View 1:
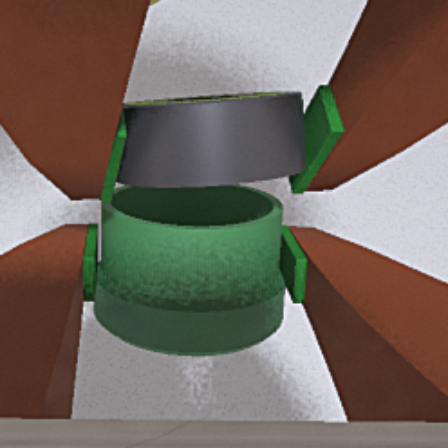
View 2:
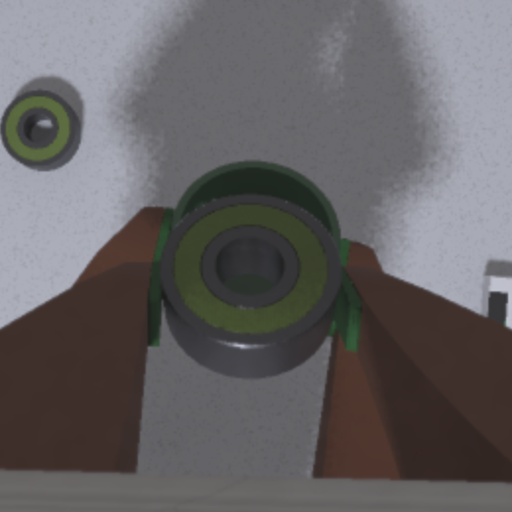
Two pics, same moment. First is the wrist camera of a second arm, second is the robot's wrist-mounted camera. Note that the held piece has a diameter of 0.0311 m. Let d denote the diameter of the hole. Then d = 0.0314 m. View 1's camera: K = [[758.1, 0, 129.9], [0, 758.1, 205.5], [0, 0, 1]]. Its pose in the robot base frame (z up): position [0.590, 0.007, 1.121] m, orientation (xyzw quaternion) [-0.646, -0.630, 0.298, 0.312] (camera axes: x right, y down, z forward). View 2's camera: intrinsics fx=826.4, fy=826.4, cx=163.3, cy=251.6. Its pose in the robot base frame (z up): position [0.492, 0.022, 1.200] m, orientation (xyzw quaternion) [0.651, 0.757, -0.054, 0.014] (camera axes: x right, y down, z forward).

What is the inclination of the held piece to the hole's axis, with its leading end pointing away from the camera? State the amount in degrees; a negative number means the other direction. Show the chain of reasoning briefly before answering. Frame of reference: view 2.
If it were straight, the held piece would be seen about 23° from end-on
It's seen about 30° from end-on
Its back end leans 30 - 23 = 7° further from the camera, so its leading end points nearer to the camera
So: -7
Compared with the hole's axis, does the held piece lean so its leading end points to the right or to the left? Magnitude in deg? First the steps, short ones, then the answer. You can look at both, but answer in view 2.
Leading end at (248, 301)
10 mm back along its center line: (249, 272)
If it were straight, that would be at (253, 278)
The difference has a component of 5.2 px to the left
At about 5.83 px/mm, that's 5.2 / 5.83 = 0.9 mm
Its back end leans asin(0.9 / 10) = 5° that way, so its leading end points to the right
So: 5 degrees right
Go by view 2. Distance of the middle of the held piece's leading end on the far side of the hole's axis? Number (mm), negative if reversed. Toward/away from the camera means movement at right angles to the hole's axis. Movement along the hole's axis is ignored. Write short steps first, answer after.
View 2: leading end at (248, 301), hole at (255, 233)
View 1: leading end at (208, 172), hole at (191, 201)
Let g be the gap along the axis, d the offset away from view 2's camera, and s the offset to the right in view 2
s ≈ 1.3 mm
In view 2 it looks -12.4 mm out along the axis: 0.46 g + 0.89 d - 0.01 s = -12.4
In view 1 it looks 4.8 mm out along the axis: 0.96 g + 0.27 d + 0.02 s = 4.8
Solving: g = 10.4 mm, d = -19.3 mm
So: -19.3
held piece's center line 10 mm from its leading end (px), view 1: (204, 111)
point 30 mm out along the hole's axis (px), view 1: (197, 42)
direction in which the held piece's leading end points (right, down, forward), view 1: [0.07, 0.98, 0.16]
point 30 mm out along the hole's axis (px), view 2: (271, 153)
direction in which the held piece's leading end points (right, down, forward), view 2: [0.07, 0.55, 0.83]
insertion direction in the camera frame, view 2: [0.01, 0.43, 0.90]
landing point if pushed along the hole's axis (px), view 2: (244, 321)
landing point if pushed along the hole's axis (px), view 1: (205, 233)
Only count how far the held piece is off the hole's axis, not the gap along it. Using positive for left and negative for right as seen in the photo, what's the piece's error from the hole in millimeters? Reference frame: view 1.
-2.8 mm
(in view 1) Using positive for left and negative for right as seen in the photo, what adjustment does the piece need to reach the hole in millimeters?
+2.8 mm
